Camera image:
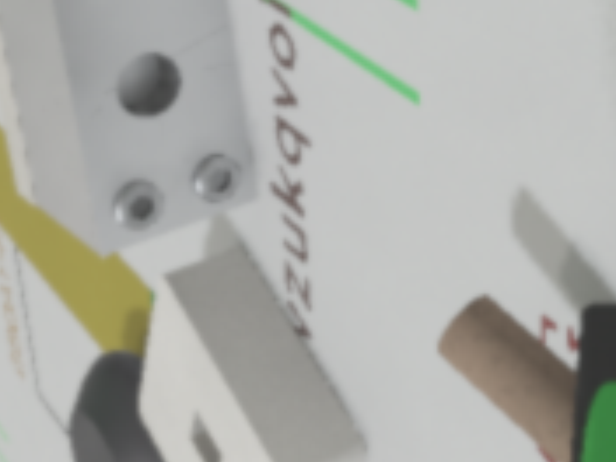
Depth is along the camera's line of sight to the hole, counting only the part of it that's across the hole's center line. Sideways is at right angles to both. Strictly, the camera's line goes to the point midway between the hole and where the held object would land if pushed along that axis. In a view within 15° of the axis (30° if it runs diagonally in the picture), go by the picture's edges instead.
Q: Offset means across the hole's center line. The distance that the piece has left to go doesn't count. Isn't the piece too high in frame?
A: No
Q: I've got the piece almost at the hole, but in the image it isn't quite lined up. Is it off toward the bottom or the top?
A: bottom
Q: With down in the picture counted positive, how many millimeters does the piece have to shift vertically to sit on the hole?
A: -6 mm
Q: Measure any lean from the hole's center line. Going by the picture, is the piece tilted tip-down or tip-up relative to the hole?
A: tip-up
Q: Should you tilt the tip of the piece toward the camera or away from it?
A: away
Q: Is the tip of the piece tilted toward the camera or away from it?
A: toward
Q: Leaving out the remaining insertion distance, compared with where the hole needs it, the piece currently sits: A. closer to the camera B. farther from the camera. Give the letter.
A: B
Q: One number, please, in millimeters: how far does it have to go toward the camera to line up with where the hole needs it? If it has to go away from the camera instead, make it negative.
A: +6 mm
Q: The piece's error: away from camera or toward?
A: Away from the camera.
